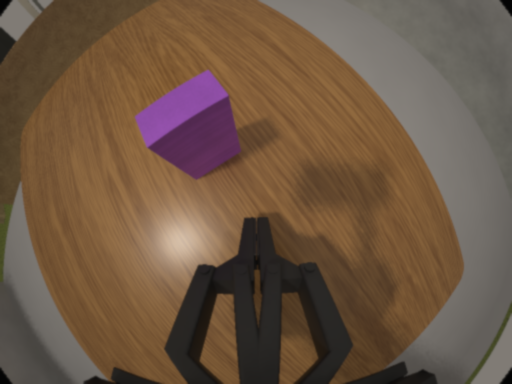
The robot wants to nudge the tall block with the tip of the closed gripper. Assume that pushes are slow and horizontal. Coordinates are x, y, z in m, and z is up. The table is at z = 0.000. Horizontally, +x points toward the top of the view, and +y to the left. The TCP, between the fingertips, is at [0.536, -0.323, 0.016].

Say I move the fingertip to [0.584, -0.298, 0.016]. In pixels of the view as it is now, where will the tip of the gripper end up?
[216, 145]

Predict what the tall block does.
It slides, and turns counterclockwise by about 25° (seen from above).
